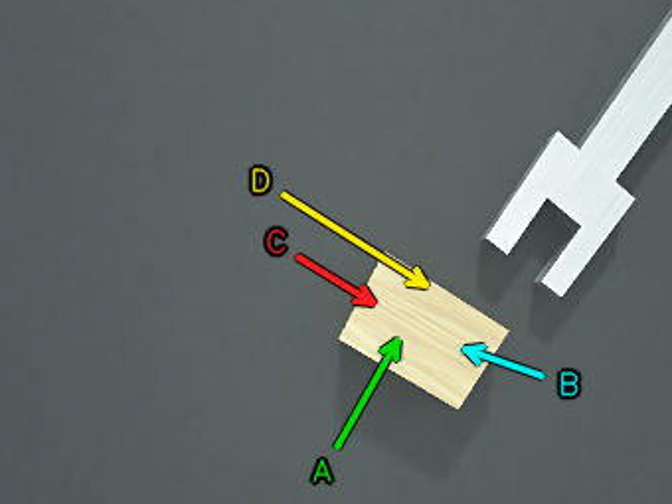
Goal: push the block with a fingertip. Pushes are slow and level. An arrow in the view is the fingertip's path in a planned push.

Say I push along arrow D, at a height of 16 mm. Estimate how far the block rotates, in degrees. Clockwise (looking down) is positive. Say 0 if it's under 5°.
31
